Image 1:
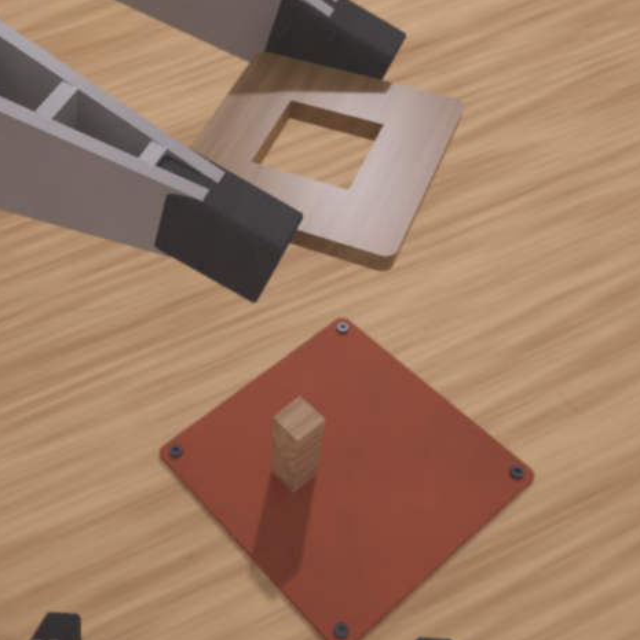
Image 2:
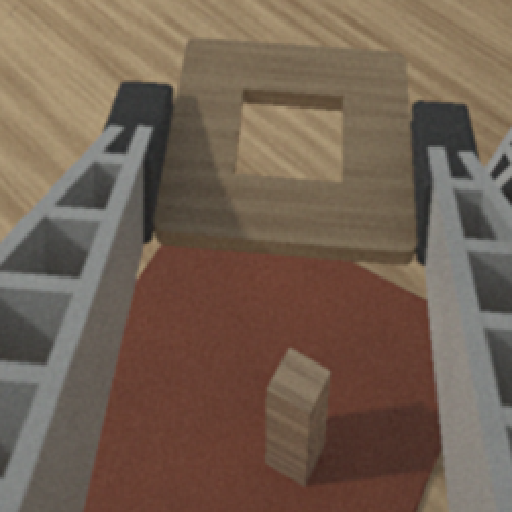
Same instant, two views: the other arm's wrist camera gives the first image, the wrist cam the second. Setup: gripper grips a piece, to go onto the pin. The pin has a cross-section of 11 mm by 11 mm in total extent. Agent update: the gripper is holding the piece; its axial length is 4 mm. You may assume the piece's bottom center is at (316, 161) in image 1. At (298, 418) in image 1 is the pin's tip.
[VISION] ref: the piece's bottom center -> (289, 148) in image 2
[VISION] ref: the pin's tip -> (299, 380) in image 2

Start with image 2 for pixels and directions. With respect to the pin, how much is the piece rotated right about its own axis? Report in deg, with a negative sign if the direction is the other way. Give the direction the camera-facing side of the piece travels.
25
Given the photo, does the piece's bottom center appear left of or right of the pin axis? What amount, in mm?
Left, 4.0 mm
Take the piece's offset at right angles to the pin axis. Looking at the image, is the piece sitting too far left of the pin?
Yes
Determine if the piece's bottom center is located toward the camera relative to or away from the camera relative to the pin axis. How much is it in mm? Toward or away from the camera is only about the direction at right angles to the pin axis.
Toward, 2.4 mm
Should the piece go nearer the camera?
No
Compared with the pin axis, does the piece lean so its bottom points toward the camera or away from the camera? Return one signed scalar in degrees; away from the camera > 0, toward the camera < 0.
-1
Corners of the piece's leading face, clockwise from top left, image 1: (258, 68), (461, 119), (388, 275), (163, 204)
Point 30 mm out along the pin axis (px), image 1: (304, 358)
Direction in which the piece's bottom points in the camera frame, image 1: [0.05, 0.47, 0.88]
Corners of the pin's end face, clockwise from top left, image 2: (289, 347), (331, 371), (309, 414), (266, 389)
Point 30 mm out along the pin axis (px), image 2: (303, 309)
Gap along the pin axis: 87.2 mm
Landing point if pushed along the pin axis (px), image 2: (281, 389)
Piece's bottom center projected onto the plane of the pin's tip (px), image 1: (296, 404)
